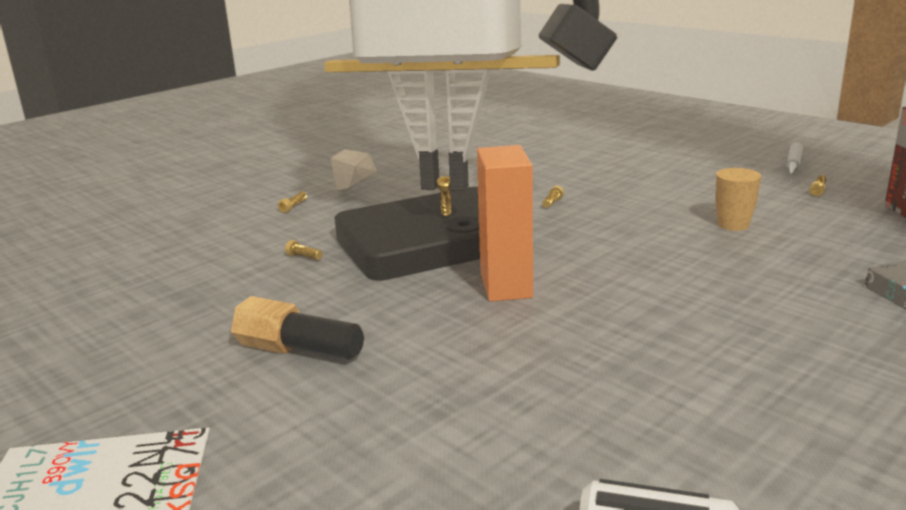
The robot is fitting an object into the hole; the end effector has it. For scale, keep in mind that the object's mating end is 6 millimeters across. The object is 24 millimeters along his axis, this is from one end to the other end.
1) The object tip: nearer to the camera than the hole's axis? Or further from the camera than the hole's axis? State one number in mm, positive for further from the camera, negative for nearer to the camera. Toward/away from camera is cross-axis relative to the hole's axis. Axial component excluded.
12.8
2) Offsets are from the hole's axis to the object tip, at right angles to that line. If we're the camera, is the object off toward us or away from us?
away from us
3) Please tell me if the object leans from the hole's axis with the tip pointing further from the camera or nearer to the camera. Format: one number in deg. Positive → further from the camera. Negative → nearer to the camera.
17
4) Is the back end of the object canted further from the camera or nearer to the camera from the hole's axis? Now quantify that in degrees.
nearer, 17°
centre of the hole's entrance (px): (463, 223)
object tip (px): (446, 212)
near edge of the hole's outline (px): (464, 225)
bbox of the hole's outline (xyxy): [457, 220, 469, 225]
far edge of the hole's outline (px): (463, 220)
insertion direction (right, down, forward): [0.04, 0.91, 0.41]
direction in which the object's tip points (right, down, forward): [0.04, 0.76, 0.65]
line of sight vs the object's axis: 52°
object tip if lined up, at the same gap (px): (463, 219)
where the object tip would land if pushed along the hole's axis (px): (446, 215)
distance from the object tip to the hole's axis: 16.2 mm
